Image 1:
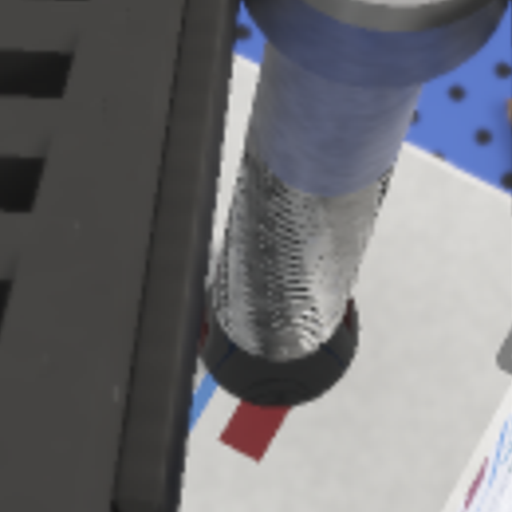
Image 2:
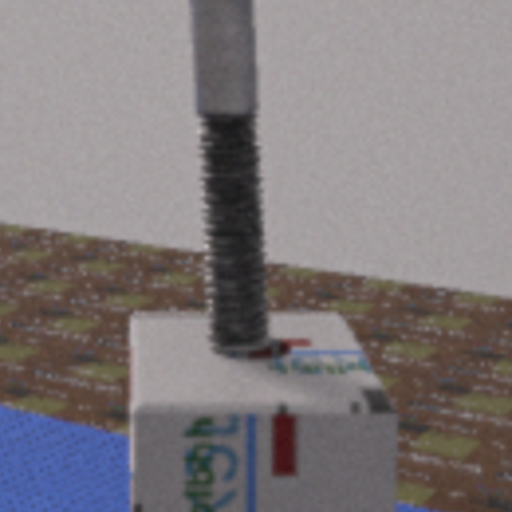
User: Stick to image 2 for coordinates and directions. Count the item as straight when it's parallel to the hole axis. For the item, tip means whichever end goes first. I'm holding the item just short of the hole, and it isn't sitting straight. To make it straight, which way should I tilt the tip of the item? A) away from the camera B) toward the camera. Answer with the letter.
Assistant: A
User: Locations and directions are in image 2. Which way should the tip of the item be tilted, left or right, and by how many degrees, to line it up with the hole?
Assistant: Left, 3 degrees
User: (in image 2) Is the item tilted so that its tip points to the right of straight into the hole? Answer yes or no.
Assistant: yes
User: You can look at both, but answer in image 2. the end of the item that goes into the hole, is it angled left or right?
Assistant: right
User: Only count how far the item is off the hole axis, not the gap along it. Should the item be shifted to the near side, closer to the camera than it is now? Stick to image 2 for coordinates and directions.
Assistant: No
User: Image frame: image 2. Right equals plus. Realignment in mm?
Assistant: 1.0 mm
